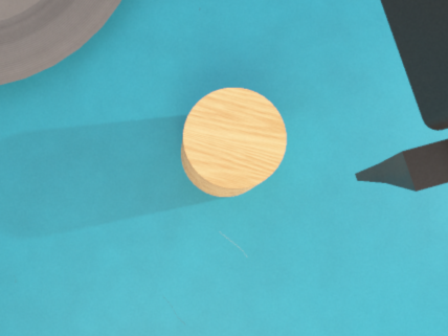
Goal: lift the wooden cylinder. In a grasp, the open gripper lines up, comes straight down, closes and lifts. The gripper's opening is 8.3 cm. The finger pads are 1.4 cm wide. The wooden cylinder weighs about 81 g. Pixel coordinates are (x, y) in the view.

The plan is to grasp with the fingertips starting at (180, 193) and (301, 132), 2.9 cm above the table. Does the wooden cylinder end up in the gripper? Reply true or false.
true
